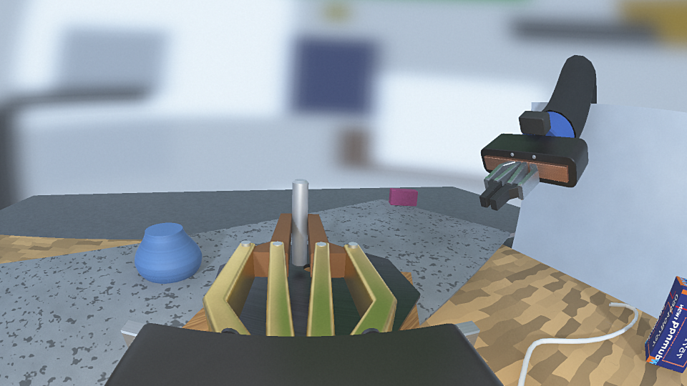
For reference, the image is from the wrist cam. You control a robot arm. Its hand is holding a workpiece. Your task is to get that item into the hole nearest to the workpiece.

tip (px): (299, 264)
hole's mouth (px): (312, 267)
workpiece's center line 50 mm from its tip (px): (300, 195)
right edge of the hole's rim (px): (321, 267)
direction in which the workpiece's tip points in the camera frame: [-0.05, 0.98, 0.20]
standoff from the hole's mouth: 4.2 mm
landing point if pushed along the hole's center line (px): (299, 269)
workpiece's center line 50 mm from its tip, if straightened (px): (300, 195)

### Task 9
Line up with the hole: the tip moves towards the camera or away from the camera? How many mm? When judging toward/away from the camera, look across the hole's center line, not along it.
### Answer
away, 3.6 mm

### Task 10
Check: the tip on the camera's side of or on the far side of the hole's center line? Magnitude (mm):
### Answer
camera's side, 3.6 mm
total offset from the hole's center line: 9.9 mm
